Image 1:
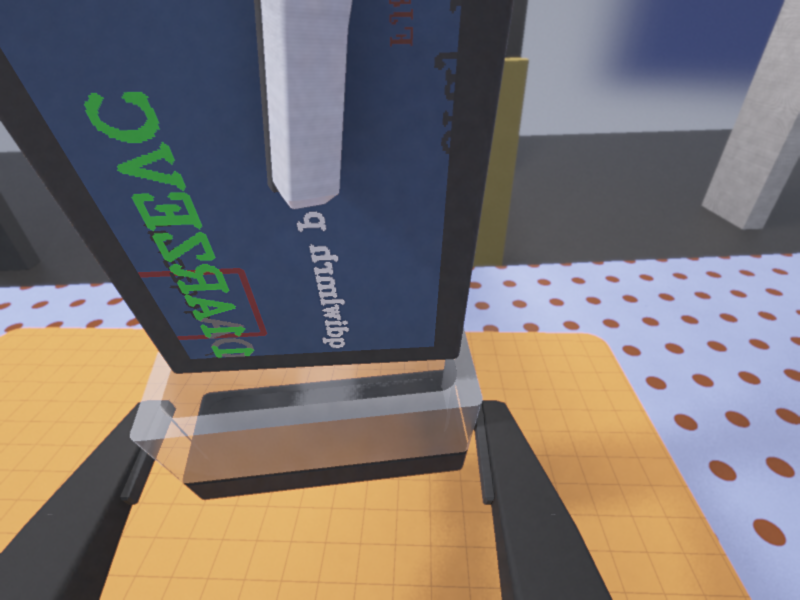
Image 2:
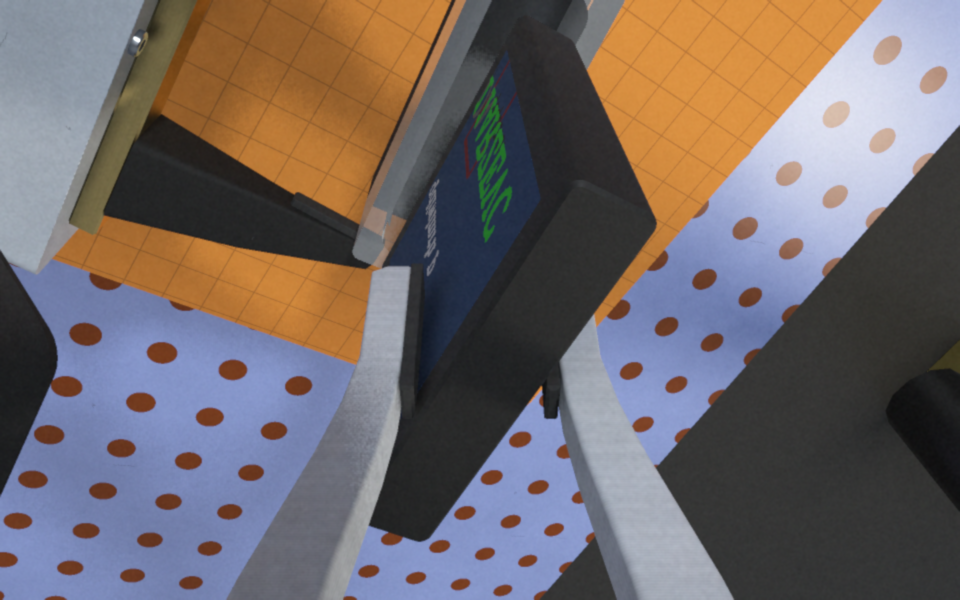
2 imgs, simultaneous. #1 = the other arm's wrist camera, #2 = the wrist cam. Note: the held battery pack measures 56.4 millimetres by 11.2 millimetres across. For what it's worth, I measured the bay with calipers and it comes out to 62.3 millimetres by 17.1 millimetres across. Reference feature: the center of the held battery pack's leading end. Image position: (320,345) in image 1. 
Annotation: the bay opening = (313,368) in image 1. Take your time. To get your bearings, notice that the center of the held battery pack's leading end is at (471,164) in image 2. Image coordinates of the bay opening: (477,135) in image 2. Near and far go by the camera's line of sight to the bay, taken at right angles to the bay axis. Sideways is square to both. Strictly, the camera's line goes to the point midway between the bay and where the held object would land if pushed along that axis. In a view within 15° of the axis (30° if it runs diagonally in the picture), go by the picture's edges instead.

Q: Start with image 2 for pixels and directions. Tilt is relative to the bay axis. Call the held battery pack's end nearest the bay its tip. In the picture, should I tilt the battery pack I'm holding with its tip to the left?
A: No
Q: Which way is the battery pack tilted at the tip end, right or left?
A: Left
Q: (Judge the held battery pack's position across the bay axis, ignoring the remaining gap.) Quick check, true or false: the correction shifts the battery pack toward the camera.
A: True
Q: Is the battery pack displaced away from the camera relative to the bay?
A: Yes
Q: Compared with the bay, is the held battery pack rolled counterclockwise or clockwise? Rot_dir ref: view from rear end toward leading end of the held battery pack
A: Clockwise
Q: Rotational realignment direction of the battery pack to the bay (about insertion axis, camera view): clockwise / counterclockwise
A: counterclockwise
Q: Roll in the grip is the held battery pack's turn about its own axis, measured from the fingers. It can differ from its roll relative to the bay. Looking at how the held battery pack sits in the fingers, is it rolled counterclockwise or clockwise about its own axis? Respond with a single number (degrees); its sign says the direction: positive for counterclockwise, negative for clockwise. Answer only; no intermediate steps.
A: -29
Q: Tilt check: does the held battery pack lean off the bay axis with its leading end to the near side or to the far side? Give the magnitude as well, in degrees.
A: 1 degree to the near side
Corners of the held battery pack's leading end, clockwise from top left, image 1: (189,333), (450,320), (457,358), (174,373)
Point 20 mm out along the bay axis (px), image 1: (296,309)
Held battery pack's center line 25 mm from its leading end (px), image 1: (297,249)
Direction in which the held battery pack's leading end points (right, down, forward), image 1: [0.00, 0.71, 0.71]
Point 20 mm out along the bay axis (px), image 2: (477,177)
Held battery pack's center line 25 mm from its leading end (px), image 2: (476,228)
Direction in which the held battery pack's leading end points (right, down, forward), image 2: [-0.04, -0.55, 0.84]
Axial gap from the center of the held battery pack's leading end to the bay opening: 8.3 mm
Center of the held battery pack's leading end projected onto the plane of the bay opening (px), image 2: (471,147)
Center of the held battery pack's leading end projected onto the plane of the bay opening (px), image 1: (325,367)
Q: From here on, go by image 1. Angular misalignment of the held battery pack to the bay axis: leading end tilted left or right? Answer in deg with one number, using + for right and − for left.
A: -1
